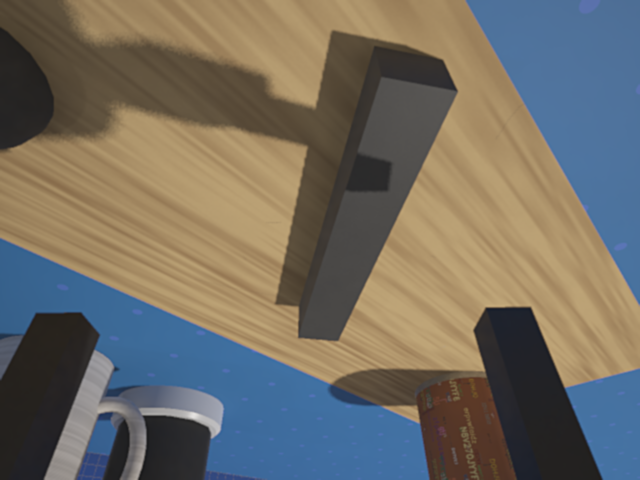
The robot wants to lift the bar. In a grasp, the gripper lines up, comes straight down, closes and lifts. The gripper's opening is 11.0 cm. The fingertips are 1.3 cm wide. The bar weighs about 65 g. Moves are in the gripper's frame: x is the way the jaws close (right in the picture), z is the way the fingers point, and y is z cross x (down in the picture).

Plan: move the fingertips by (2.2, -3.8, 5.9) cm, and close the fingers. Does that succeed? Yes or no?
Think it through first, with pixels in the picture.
Open fingertips: (177, 91) and (533, 87)
Their height above the table: 1.2 cm
Way in: clear.
The fingers overlap it by 0.9 cm from their tips.
Width at the pads: 2.4 cm
Once gripped, the pads press on it about 5° from head-on.
Weight: about 65 g
Center of mass: (351, 236), 7.1 cm horizontally from the middle of where it's gripped
The pads can hold that.
Answer: Yes
